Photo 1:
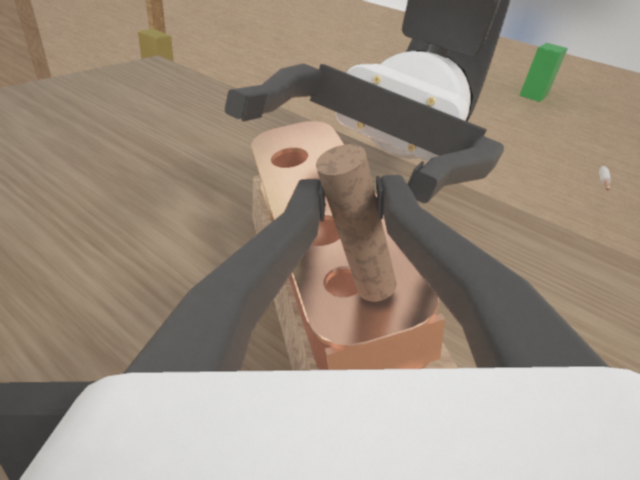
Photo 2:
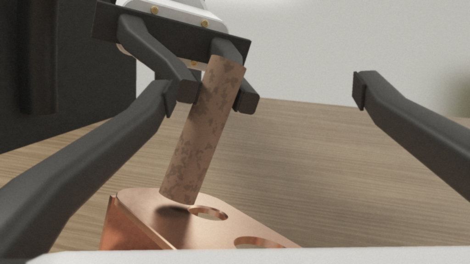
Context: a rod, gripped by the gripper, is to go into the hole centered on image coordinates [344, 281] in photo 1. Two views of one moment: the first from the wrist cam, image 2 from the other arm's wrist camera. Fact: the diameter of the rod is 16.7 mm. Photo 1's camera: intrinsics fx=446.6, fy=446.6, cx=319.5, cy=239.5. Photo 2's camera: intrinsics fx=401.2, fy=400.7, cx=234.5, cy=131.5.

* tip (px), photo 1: [376, 285]
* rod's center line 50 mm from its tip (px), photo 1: [350, 193]
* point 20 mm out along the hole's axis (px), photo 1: [340, 248]
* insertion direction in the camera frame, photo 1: [0.11, 0.74, 0.67]
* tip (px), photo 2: [176, 197]
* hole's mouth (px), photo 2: [207, 212]
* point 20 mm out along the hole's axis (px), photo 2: [218, 169]
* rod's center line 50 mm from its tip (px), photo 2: [217, 92]
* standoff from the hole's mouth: 3 mm
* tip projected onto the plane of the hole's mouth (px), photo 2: [174, 204]
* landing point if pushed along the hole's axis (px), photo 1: [376, 290]
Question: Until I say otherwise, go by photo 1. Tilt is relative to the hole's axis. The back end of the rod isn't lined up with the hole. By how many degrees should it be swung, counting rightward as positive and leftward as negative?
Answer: +9°
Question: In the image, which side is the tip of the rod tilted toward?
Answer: Right
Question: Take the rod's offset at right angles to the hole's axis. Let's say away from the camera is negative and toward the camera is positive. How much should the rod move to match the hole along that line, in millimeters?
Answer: -7 mm
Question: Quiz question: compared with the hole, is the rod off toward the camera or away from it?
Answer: Toward it
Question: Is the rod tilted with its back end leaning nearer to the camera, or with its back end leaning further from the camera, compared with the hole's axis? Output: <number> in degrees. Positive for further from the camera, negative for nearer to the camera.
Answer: -1
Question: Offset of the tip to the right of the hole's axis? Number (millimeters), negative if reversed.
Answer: 14
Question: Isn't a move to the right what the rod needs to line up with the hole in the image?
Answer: No
